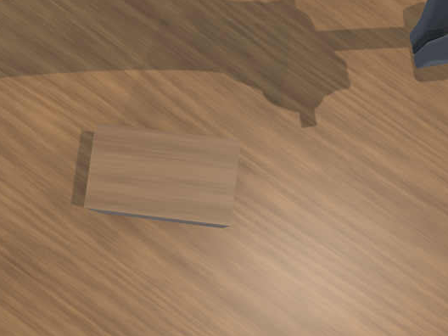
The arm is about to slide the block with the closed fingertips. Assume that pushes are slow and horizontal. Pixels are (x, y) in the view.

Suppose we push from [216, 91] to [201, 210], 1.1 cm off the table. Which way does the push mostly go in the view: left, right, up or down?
down

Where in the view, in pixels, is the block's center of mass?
[164, 179]

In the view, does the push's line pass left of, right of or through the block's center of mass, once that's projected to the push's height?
Right of it

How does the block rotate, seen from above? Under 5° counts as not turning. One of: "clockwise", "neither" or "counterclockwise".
clockwise
